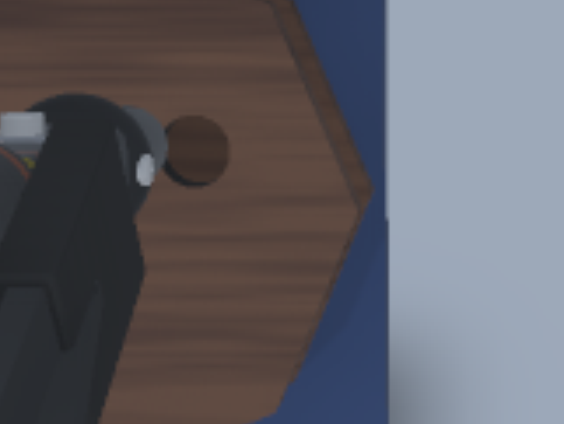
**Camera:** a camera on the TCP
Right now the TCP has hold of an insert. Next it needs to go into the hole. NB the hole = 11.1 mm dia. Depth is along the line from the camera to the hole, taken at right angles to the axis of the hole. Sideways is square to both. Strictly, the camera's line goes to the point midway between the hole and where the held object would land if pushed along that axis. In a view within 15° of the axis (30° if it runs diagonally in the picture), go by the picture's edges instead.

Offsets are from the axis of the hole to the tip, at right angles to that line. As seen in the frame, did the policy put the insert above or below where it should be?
Above
